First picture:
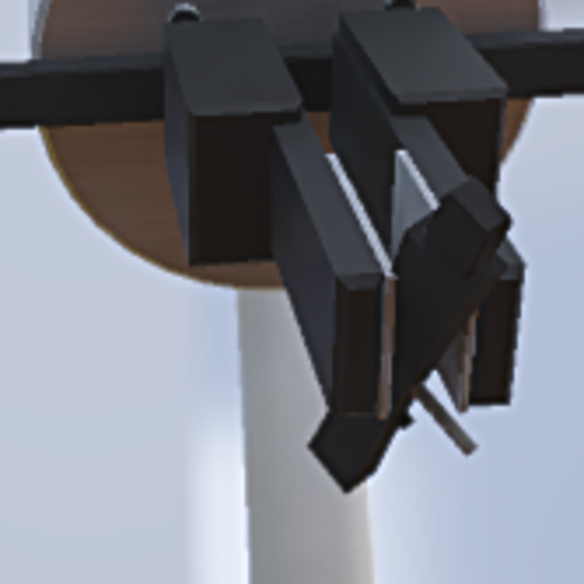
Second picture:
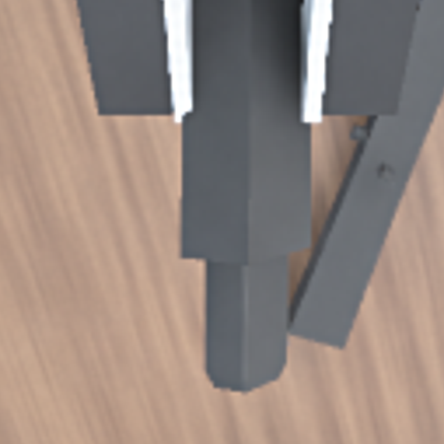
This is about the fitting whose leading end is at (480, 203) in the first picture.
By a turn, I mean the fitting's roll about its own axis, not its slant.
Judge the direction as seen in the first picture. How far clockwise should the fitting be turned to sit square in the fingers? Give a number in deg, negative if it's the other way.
+31.5

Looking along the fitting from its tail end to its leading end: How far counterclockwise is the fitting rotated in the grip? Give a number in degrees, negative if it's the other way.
-31.5
